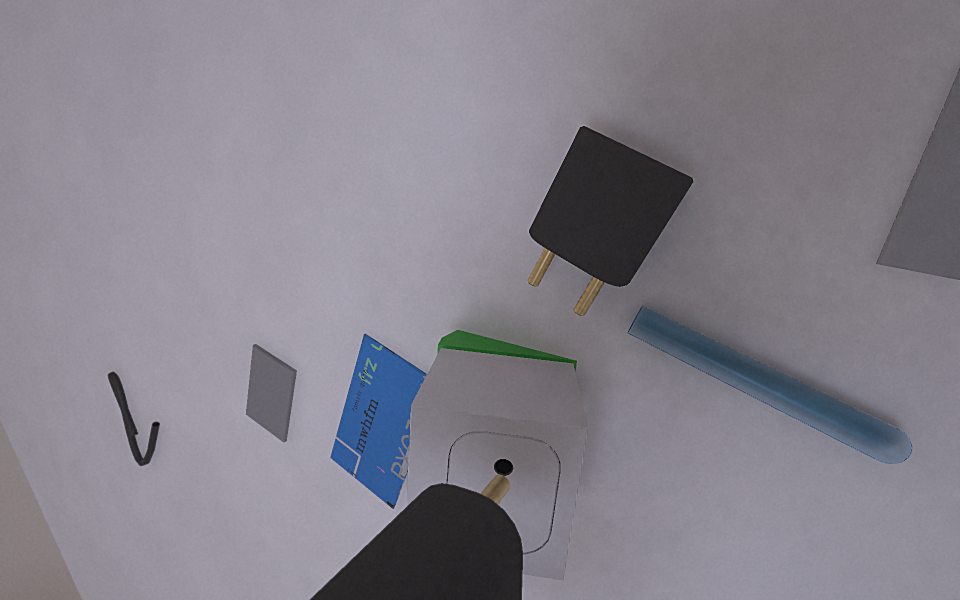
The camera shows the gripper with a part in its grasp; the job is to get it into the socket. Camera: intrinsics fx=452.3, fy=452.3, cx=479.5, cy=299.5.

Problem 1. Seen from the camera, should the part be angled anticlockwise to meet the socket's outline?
No

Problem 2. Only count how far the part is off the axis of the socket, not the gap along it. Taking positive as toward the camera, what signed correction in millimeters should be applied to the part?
-14.5 mm

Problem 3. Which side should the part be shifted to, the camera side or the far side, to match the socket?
The far side, 14.5 mm.

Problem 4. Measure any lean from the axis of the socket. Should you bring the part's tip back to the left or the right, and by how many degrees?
The left, 21°

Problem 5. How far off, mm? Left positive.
-0.9 mm

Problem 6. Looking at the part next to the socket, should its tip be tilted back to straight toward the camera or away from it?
Its tip should be tilted back toward the camera.

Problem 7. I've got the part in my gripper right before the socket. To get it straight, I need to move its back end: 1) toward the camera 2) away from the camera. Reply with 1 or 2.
2
